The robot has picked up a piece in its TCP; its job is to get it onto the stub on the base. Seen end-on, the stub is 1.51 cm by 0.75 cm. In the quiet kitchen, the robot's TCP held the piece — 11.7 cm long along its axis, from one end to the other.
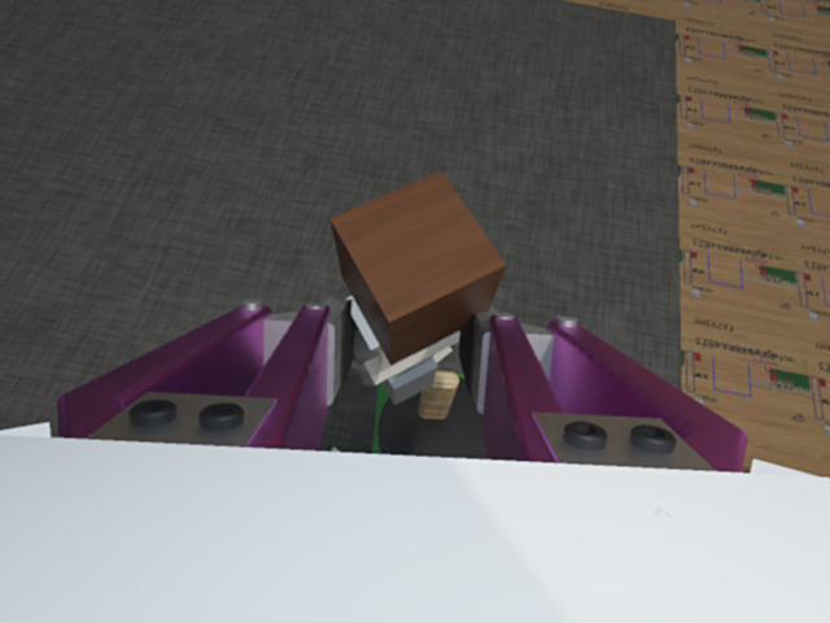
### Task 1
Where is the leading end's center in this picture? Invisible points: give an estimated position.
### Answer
(407, 383)
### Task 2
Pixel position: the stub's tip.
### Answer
(442, 377)
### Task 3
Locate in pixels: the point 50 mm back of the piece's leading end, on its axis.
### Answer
(410, 342)
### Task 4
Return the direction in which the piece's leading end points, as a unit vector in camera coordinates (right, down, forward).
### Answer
[-0.03, 0.40, 0.92]
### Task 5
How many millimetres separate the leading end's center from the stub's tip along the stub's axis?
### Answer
0.8 mm
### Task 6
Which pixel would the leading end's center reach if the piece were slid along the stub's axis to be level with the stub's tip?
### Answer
(407, 383)
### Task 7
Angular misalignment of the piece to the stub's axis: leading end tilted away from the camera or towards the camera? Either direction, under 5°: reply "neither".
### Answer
neither
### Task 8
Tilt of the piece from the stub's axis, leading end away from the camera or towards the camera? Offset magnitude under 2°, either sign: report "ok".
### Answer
Away
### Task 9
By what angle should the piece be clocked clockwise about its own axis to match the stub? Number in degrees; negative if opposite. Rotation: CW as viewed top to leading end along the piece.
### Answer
32
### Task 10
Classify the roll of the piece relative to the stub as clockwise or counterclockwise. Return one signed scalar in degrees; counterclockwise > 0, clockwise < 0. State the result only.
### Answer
32
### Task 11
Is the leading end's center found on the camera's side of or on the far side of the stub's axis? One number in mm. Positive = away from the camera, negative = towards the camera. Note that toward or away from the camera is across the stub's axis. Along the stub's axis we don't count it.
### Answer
-5.6
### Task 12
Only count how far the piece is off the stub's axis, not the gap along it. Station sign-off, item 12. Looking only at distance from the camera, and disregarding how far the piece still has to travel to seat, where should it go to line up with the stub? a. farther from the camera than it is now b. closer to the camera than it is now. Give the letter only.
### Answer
a
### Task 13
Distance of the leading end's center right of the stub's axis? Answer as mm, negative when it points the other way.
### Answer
-13.9
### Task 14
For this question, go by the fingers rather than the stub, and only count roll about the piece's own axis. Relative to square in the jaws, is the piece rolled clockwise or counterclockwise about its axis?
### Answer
Counterclockwise
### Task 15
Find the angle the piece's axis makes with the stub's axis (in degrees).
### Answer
3°
